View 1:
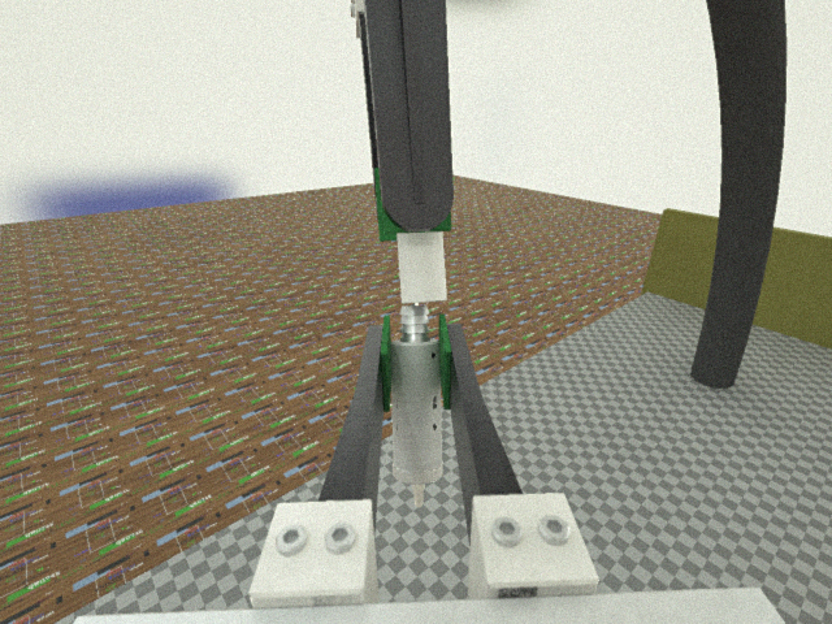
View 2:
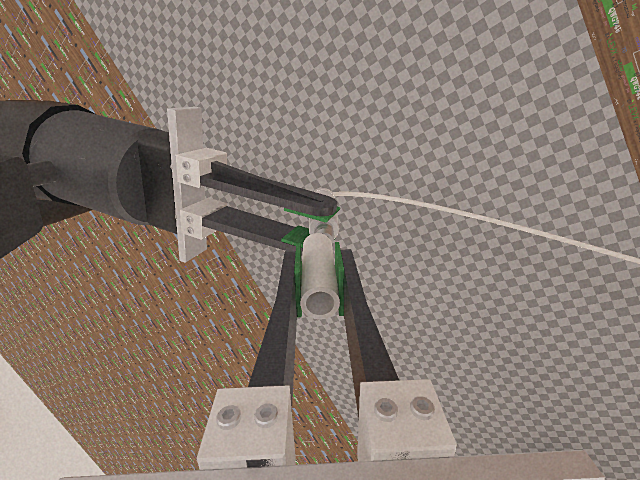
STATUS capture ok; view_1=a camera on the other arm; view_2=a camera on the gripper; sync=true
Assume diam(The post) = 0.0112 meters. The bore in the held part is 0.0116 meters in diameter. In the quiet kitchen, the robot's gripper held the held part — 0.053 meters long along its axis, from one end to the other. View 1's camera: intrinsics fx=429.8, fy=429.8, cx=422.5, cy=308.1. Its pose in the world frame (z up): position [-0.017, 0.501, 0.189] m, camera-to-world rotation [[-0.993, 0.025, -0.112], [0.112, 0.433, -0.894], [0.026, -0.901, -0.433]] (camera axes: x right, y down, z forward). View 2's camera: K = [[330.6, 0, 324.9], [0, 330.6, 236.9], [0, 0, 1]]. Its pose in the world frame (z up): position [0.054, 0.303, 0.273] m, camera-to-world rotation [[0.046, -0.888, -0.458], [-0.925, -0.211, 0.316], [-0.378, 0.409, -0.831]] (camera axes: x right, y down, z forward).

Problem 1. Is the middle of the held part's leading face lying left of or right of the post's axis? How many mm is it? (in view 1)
4 mm right
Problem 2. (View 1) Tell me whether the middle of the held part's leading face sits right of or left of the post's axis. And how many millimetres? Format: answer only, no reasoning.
4 mm right
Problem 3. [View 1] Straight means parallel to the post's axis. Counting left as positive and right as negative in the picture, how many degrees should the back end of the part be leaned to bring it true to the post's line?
-3°
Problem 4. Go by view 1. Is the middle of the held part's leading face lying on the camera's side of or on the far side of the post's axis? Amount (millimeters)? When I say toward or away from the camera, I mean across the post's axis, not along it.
4 mm to the camera's side
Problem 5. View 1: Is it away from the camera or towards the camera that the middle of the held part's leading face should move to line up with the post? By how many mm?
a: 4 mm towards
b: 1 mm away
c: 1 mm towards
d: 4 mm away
d
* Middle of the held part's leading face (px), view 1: x=424, y=301
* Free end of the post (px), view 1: x=414, y=305
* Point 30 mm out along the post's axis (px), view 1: x=412, y=222
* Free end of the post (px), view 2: x=324, y=239
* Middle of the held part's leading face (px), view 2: x=317, y=246
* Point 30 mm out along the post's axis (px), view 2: x=326, y=269
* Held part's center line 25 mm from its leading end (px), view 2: x=318, y=269
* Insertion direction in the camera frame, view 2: [-0.03, -0.46, 0.89]
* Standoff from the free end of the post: 1 mm
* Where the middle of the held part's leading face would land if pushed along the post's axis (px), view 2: x=317, y=244
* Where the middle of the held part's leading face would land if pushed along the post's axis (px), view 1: x=424, y=305
